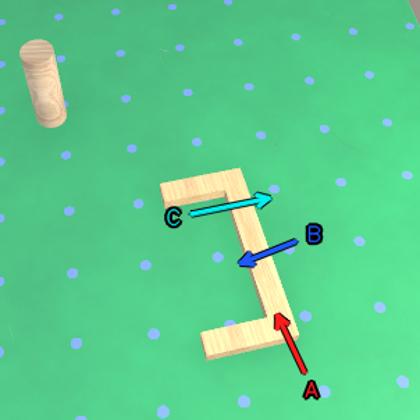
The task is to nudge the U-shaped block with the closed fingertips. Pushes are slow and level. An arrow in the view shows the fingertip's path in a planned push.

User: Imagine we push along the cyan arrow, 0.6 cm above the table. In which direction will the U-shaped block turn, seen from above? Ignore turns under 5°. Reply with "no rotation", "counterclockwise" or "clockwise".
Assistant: clockwise
